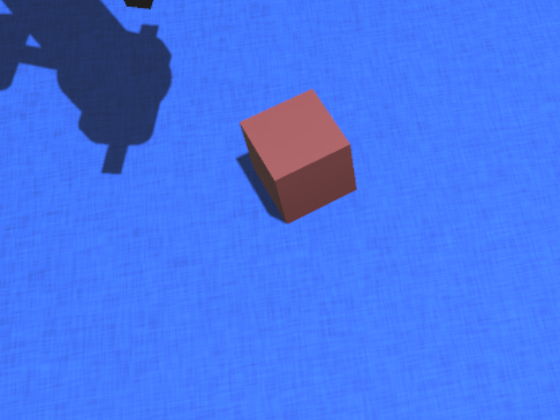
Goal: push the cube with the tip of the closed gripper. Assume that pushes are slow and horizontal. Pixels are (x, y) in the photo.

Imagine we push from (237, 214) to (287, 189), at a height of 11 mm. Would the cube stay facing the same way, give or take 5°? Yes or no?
No
